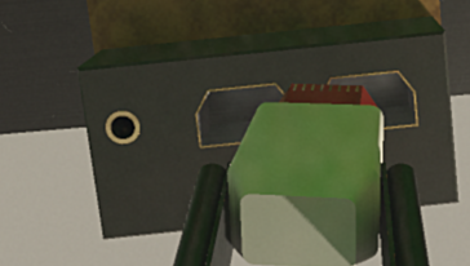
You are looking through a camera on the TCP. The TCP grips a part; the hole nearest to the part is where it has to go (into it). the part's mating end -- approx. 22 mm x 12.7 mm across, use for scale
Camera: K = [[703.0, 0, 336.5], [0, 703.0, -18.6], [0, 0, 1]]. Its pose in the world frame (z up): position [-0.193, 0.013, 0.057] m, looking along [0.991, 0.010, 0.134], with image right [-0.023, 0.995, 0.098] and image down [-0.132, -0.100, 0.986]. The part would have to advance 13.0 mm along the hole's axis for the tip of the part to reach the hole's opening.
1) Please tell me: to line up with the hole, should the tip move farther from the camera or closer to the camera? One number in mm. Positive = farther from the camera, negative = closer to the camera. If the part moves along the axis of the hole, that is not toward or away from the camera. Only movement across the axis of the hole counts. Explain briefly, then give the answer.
Tip at (327, 111), hole at (367, 102)
Gap along the axis ≈ 13.0 mm
Pushed straight in, it lands at (326, 94)
Its miss has a component of 13.3 px closer to the camera
Scale that way ≈ 4.1 px/mm
Offset = 13.3 / 4.1 = 3.2 mm
Final answer: +3.2
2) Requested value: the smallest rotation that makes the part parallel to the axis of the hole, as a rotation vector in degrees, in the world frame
[0, -5, -7]
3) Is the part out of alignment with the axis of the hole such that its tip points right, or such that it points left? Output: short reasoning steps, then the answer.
Tip at (327, 111)
30 mm back along its center line: (310, 181)
If it were straight, that would be at (329, 165)
The difference has a component of 20.6 px left
At about 5.69 px/mm, that's 20.6 / 5.69 = 3.6 mm
Its tail end leans asin(3.6 / 30) = 7° that way, so its tip points right
Final answer: right
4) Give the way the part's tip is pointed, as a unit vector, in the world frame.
[0.99, 0.12, -0.09]
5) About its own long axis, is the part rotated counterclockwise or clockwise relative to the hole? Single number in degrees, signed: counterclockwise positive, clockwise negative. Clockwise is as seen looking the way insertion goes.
-6
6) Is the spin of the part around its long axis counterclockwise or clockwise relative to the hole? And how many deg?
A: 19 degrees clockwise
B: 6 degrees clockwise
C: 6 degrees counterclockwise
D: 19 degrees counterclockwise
B
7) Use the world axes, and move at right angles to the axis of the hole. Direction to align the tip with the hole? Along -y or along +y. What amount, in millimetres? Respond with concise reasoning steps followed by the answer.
Move right ≈ 9.2 mm, along [0.00, 1.00, -0.03]
Move farther from the camera ≈ 3.2 mm, along [0.00, 0.03, 1.00]
y: 9.2 × 1.0 + 3.2 × 0.03 = 9.3 mm
Final answer: +y, 9.3 mm
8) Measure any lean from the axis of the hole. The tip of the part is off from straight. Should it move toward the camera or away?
away
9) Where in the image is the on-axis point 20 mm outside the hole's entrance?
(373, 131)
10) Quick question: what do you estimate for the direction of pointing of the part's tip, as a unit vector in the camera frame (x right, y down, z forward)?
[0.09, -0.23, 0.97]
